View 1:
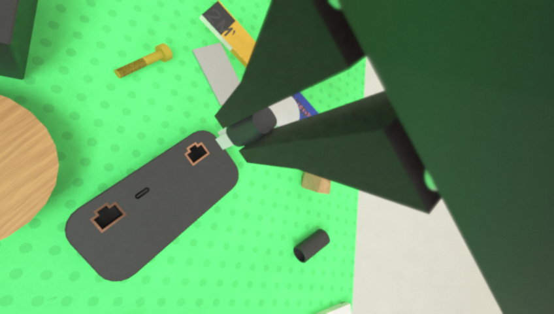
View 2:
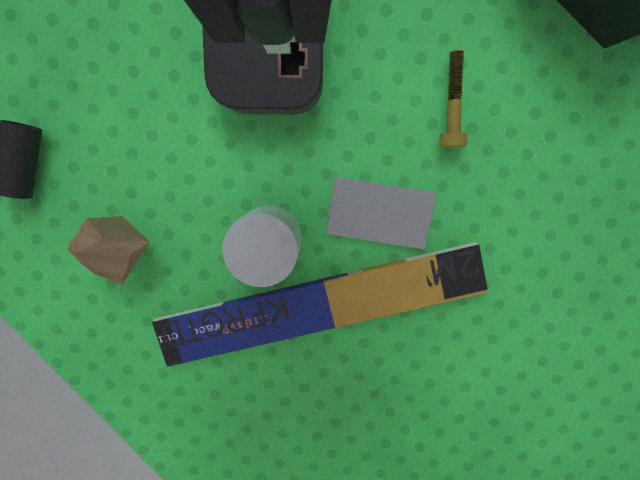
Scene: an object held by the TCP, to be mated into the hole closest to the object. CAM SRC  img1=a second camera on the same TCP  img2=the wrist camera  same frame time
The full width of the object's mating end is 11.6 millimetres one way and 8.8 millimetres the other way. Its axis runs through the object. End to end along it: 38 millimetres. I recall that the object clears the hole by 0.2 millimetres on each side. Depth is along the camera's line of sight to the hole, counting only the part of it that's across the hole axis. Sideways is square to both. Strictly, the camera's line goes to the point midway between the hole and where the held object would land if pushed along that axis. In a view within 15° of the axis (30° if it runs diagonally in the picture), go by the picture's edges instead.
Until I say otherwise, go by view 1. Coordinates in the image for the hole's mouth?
[197, 153]
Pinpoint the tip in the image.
[226, 138]
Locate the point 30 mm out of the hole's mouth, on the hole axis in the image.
[215, 144]
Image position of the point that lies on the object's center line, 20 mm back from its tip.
[245, 129]
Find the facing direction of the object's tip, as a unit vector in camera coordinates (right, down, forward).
[-0.57, 0.16, 0.81]
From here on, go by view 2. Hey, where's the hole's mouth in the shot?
[289, 58]
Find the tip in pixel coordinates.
[278, 31]
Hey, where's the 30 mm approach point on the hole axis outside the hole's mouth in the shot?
[282, 36]
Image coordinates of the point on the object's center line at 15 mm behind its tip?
[272, 14]
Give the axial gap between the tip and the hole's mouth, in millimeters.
41
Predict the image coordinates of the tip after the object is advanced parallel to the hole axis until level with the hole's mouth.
[290, 63]
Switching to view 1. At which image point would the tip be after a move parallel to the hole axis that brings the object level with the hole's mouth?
[199, 152]
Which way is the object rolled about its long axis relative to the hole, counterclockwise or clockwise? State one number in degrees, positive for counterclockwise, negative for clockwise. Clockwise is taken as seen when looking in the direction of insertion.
0
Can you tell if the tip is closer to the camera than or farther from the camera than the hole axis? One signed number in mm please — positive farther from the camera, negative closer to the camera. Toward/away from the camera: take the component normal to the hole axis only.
+2
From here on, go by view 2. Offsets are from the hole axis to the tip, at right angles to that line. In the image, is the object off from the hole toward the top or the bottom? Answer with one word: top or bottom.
bottom
